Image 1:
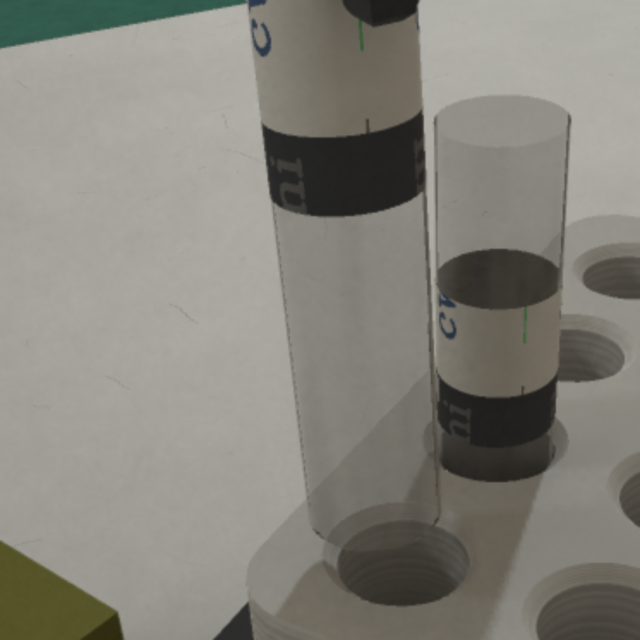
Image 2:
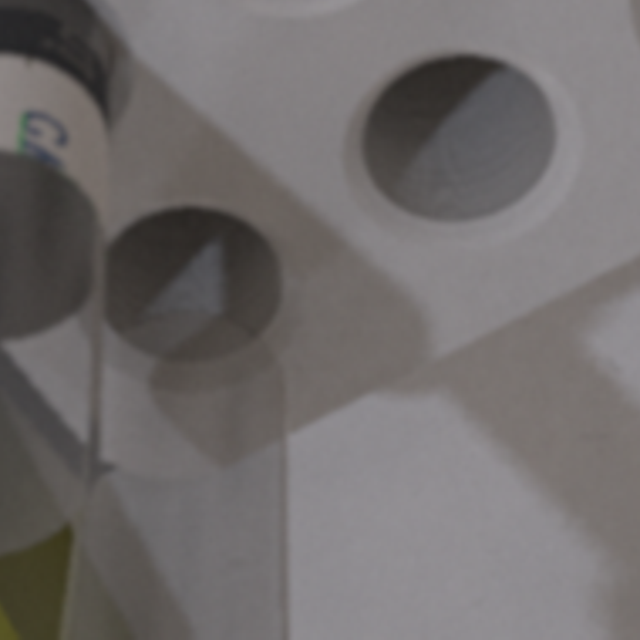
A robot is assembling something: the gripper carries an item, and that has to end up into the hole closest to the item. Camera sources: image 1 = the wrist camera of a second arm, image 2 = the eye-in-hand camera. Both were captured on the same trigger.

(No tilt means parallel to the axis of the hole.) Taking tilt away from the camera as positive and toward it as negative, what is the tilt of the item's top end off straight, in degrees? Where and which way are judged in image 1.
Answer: +4°

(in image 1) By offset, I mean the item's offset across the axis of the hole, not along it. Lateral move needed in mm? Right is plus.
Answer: 3.5 mm

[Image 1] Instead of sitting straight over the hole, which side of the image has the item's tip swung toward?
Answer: Right

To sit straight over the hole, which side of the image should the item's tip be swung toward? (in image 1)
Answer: Left

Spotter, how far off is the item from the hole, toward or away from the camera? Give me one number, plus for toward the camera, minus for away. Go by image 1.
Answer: +1.7 mm
